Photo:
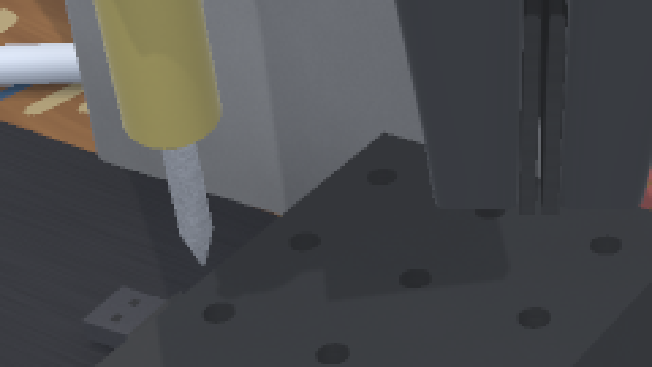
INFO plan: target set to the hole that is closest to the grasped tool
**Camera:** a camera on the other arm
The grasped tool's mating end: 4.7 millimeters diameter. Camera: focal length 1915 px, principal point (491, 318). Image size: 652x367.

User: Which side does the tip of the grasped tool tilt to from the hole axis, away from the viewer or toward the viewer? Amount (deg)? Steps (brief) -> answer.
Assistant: Tip at (203, 263)
30 mm back along its center line: (170, 107)
If it were straight, that would be at (170, 81)
The difference has a component of 22.2 px toward the viewer
At about 3.66 px/mm, that's 22.2 / 3.66 = 6.1 mm
Its top leans asin(6.1 / 30) = 12° that way, so its tip points away from the viewer
Answer: away, 12°

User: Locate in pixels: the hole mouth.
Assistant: (219, 312)

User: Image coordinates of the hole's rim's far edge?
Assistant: (217, 302)

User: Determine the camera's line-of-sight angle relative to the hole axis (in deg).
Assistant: 55°

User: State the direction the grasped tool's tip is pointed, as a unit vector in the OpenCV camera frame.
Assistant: [0.03, 0.67, 0.75]

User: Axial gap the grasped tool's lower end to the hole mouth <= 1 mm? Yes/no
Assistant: no

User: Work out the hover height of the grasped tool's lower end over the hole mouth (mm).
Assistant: 9.0 mm

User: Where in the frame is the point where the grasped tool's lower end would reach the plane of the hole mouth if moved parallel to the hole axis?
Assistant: (212, 313)

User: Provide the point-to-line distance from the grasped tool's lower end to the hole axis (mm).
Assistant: 1.0 mm
